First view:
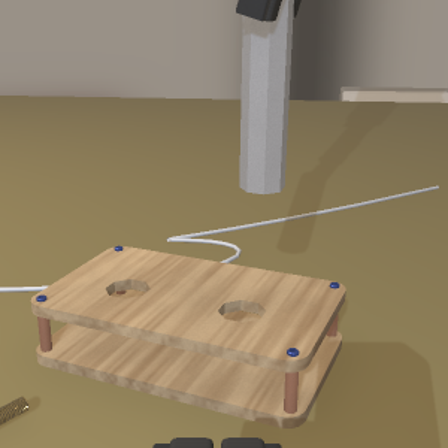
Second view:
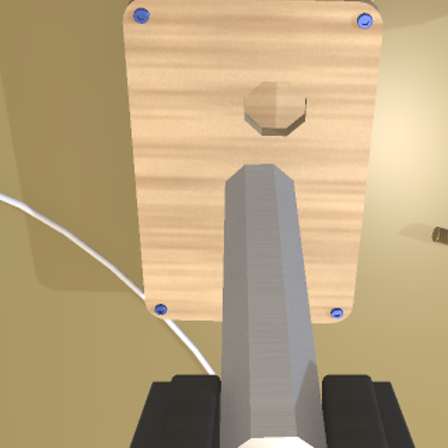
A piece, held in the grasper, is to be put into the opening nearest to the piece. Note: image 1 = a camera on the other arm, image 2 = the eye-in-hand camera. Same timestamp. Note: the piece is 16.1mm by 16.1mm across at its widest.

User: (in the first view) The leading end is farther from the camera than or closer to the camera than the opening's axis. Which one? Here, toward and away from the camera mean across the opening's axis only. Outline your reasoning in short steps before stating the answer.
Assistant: The first view: leading end at [262, 186], opening at [241, 310]
The second view: leading end at [259, 193], opening at [275, 109]
Let g be the gap along the axis, d the offset away from the first view's camera, and s the offset to the right in the first view
s ≈ 6.9 mm
In the first view it looks 47.5 mm out along the axis: 0.89 g + 0.45 d - 0.01 s = 47.5
In the second view it looks -3.9 mm across the axis (right is positive): -0.95 d - 0.31 s = -3.9
Solving: g = 52.5 mm, d = 1.9 mm
Answer: farther
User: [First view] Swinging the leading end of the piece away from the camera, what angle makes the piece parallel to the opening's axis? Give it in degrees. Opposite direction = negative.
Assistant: -3
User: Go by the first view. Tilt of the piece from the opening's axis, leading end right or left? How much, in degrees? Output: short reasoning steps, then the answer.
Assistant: Leading end at [262, 186]
50 mm back along its center line: [266, 53]
If it were straight, that would be at [265, 52]
The difference has a component of 1.0 px right
At about 2.81 px/mm, that's 1.0 / 2.81 = 0.4 mm
Its rear end leans asin(0.4 / 50) = 0° that way
Answer: 0°
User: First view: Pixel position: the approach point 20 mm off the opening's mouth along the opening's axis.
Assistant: [242, 265]
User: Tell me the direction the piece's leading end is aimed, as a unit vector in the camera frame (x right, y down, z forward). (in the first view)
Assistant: [0.00, 0.92, 0.39]
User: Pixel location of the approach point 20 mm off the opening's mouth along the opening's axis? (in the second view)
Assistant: [275, 143]
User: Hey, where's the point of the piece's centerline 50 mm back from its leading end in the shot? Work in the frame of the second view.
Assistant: [267, 347]
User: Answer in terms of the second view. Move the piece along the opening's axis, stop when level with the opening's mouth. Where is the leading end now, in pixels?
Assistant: [261, 91]
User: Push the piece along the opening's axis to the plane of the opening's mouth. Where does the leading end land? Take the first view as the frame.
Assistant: [258, 309]
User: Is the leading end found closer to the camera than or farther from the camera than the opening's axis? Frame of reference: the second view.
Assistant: closer
